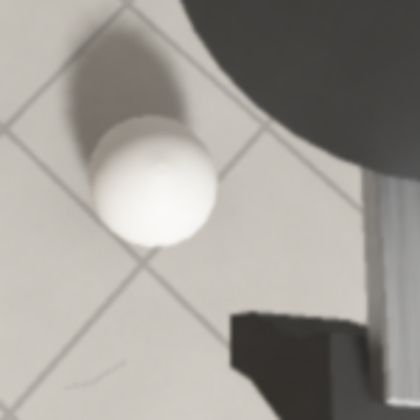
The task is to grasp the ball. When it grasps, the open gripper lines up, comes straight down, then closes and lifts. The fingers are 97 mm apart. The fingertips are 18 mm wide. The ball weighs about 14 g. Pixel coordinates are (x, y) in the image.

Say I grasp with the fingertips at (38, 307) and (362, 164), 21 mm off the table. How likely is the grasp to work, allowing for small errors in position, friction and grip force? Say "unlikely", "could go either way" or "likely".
could go either way
